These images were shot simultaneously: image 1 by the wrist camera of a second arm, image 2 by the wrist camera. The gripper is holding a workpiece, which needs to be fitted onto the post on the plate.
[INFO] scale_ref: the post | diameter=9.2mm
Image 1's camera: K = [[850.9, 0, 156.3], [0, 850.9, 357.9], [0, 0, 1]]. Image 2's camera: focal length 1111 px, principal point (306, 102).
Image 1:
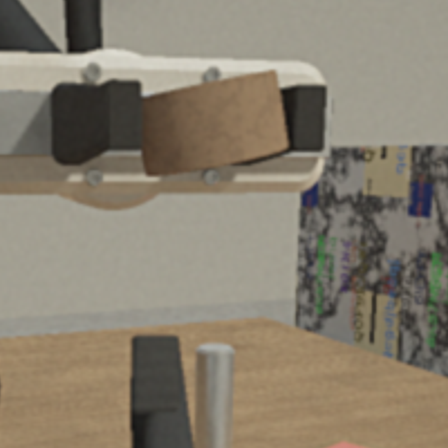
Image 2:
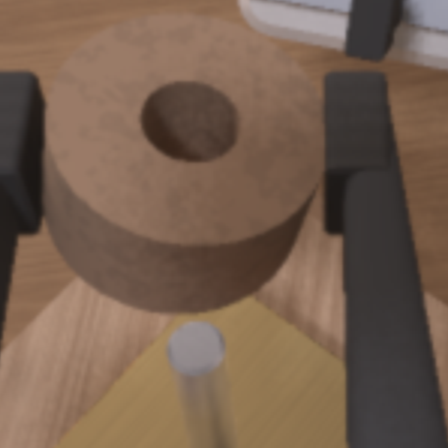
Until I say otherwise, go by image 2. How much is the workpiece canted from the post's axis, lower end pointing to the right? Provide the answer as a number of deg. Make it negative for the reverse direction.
-12
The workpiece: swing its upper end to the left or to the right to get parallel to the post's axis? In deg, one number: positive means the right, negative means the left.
-12
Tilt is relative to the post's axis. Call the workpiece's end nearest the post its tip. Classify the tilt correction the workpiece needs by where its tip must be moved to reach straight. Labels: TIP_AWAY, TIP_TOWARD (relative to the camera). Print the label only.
TIP_TOWARD
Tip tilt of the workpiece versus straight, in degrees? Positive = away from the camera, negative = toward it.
+3°
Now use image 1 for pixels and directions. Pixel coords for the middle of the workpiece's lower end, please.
(216, 161)
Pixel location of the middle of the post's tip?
(215, 347)
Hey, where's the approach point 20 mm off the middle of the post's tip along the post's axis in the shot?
(216, 262)
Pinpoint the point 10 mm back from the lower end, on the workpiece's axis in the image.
(208, 116)
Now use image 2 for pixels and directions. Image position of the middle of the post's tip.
(195, 345)
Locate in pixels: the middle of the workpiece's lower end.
(174, 198)
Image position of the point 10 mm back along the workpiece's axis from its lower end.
(183, 153)
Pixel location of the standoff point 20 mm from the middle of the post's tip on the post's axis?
(184, 284)
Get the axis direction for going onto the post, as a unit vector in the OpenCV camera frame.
[0.00, 0.61, 0.79]
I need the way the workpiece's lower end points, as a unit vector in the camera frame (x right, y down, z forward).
[-0.21, 0.59, 0.78]
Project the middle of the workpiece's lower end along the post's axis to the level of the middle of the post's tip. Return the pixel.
(200, 345)
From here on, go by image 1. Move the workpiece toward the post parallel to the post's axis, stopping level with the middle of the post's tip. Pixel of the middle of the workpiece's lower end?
(212, 347)
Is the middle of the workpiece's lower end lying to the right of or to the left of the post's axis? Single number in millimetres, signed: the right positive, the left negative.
-0.6
